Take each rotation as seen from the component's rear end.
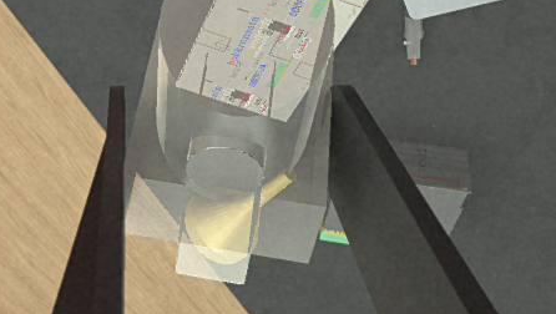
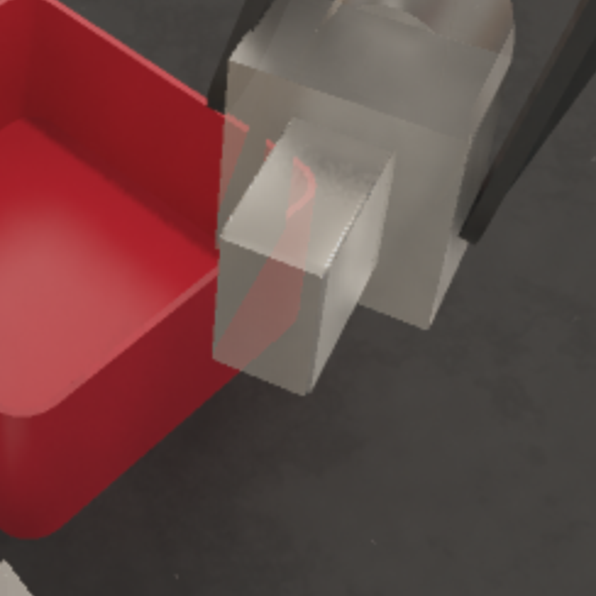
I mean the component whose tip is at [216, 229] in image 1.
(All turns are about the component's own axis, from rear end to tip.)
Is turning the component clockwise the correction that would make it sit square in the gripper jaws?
no
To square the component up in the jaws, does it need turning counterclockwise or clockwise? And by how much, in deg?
counterclockwise, 11 deg
